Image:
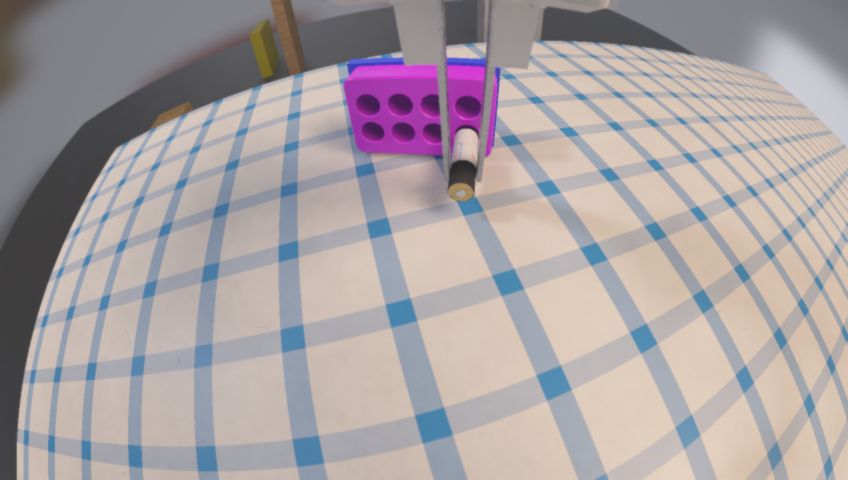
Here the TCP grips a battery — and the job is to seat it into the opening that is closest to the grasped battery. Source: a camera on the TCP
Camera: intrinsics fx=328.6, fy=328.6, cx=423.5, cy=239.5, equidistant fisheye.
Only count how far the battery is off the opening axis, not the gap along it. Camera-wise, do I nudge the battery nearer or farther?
farther
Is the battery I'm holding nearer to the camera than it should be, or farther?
It's nearer than it should be.
